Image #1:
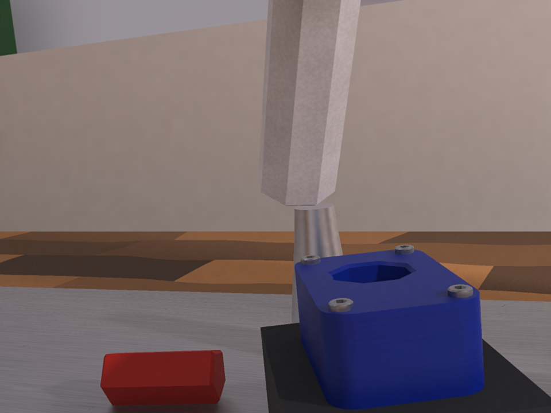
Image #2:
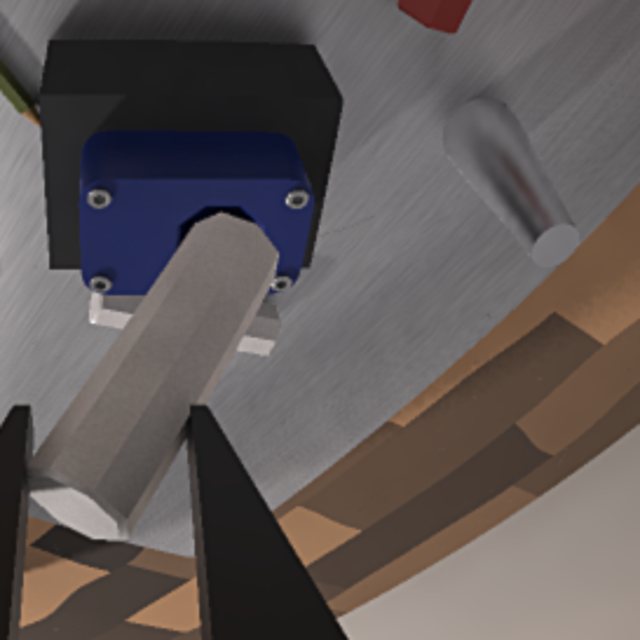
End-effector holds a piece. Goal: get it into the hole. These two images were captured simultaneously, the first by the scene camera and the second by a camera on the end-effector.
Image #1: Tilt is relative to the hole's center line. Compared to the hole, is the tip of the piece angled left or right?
Left.
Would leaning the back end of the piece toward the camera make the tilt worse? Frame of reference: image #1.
Yes
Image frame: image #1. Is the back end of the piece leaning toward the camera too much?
Yes
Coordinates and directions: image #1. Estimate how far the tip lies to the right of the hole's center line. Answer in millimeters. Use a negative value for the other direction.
-19.9
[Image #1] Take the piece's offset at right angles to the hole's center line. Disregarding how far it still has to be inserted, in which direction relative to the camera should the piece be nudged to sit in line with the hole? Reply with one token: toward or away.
away
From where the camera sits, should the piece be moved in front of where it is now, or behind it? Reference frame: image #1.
behind
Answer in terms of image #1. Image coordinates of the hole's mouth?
(371, 271)
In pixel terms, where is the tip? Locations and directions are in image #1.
(295, 186)
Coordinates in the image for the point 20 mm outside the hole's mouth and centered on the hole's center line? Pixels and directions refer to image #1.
(366, 204)
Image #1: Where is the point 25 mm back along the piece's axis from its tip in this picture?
(303, 110)
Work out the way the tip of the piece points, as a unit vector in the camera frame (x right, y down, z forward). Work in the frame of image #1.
[-0.06, 0.79, 0.60]
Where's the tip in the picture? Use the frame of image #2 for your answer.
(237, 248)
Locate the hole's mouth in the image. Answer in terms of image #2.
(219, 240)
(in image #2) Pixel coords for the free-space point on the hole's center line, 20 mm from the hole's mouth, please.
(228, 288)
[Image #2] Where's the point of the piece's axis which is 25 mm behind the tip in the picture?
(192, 321)
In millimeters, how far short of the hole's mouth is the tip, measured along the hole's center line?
27.8 mm
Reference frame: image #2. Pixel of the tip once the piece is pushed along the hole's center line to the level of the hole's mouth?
(223, 180)
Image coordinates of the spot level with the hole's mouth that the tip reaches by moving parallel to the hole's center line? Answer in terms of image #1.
(304, 279)
